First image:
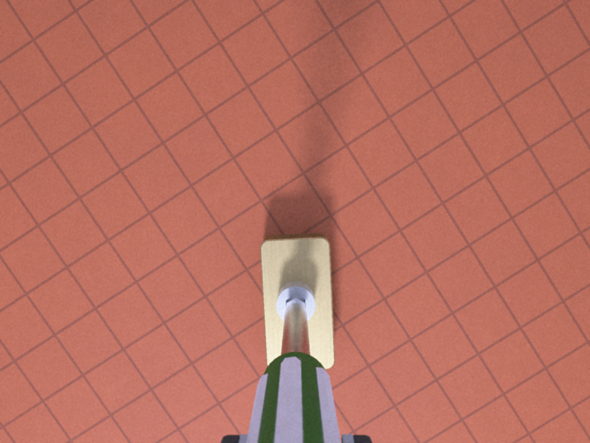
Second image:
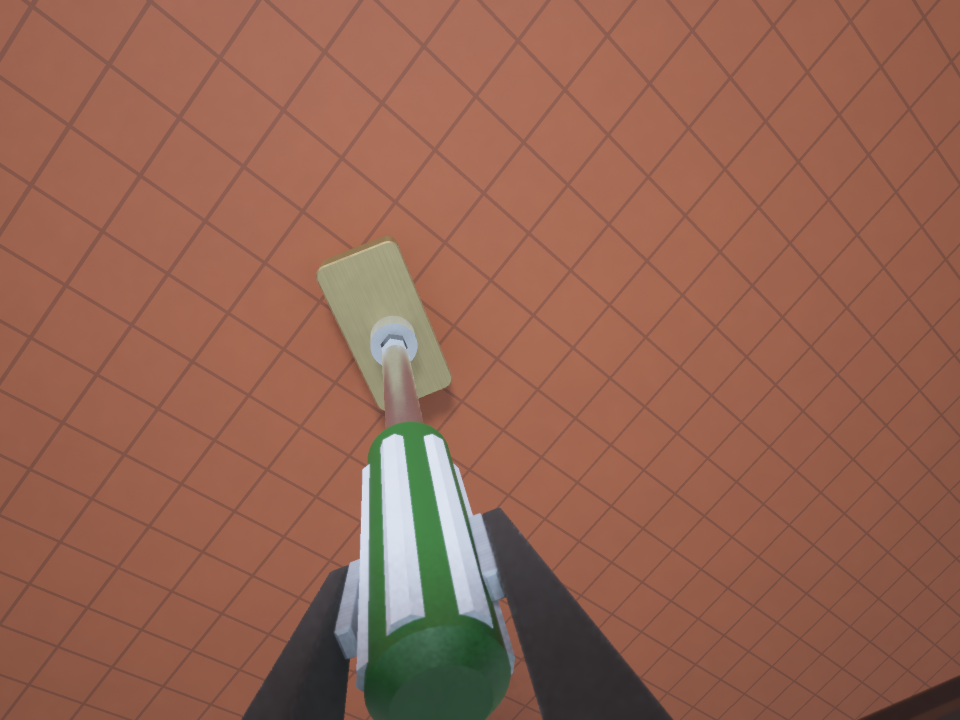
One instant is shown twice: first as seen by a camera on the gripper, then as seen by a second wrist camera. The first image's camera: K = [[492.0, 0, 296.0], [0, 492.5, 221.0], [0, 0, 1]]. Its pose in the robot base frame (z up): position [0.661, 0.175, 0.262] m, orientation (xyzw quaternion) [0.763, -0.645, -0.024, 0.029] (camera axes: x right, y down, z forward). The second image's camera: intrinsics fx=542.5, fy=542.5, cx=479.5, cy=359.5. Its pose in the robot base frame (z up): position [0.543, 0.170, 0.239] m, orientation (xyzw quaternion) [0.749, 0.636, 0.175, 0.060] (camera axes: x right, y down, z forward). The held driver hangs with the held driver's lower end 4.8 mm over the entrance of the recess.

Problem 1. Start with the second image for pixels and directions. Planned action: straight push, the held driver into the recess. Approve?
No. Turn the held driver 2.8° anticlockwise, as seen from its back end. Then guide it straight in.
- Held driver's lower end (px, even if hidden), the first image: [295, 308]
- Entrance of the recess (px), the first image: [295, 305]
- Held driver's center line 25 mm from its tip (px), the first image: [295, 323]
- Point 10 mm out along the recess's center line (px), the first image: [295, 311]
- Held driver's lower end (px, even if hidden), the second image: [394, 349]
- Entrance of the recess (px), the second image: [394, 346]
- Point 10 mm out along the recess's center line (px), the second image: [395, 354]
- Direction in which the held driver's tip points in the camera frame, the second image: [-0.19, -0.31, 0.93]
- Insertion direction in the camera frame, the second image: [-0.19, -0.31, 0.93]
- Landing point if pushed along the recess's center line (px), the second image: [394, 346]
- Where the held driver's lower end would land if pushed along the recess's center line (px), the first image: [295, 305]
